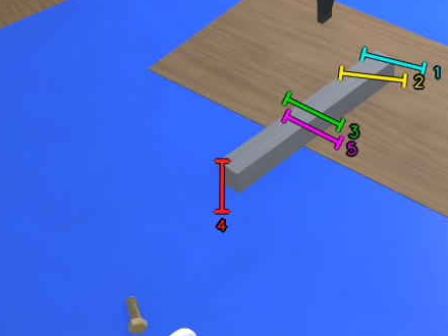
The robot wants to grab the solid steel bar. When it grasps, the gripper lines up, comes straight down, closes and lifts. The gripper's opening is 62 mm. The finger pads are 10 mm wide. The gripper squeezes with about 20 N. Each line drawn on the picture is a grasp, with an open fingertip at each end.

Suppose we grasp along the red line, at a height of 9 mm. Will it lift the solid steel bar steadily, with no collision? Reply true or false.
false
